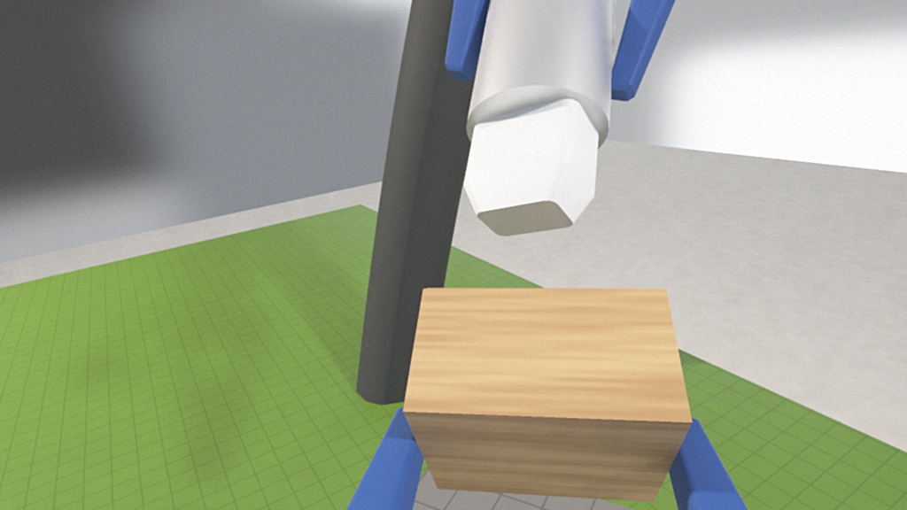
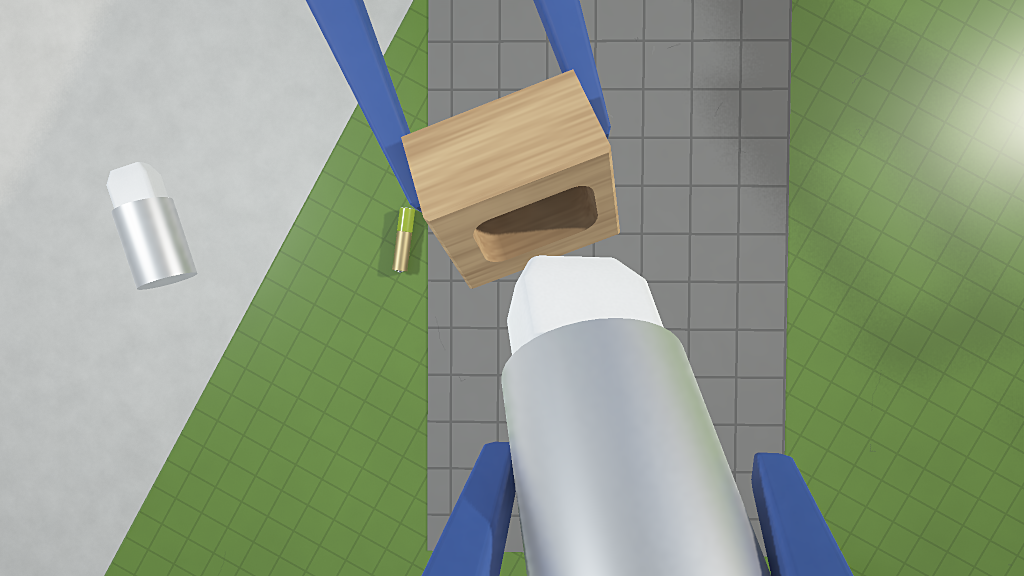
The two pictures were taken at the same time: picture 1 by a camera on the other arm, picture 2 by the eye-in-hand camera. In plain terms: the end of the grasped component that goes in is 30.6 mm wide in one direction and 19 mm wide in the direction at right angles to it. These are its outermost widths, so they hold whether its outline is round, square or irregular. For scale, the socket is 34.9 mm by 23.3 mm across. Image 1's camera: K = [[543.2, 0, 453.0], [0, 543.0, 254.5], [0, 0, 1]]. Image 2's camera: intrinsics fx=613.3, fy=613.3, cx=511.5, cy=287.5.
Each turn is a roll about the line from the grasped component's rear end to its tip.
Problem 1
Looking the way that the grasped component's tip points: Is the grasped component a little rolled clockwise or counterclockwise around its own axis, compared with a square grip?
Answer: Clockwise
